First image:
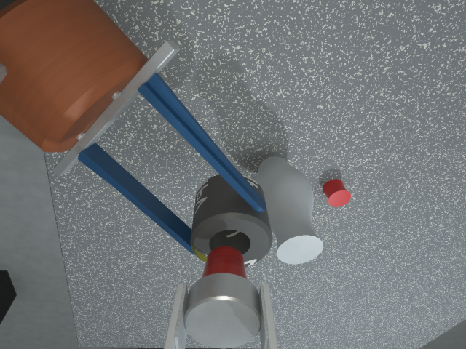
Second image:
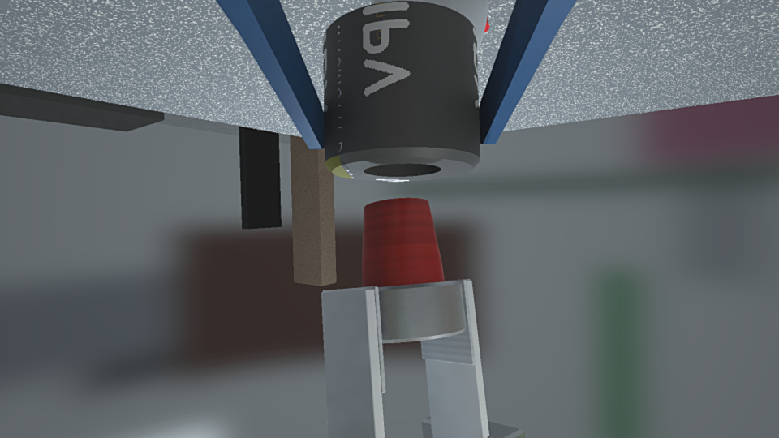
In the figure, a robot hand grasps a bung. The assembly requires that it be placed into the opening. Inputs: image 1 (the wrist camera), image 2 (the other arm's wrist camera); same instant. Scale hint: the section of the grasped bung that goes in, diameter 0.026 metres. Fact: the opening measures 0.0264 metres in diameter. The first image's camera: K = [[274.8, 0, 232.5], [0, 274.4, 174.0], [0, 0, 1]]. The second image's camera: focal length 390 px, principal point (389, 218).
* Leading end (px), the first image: (225, 260)
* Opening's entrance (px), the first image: (229, 244)
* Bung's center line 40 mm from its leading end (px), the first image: (222, 322)
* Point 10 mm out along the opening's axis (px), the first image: (230, 257)
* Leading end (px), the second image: (396, 205)
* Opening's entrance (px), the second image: (402, 170)
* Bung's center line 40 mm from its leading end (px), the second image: (407, 329)
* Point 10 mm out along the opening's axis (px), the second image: (402, 200)
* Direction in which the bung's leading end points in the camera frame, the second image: [-0.09, -0.98, 0.18]
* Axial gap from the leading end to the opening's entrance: 12.0 mm
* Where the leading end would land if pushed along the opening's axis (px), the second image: (395, 170)
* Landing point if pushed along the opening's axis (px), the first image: (225, 244)

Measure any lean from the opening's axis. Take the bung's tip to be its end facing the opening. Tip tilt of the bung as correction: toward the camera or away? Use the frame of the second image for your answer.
As correction, the tip should be tilted 8° toward the camera.

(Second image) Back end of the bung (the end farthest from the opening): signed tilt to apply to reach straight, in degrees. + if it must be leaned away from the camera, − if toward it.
8°

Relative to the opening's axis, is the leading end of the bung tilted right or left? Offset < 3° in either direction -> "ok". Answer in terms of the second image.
Left
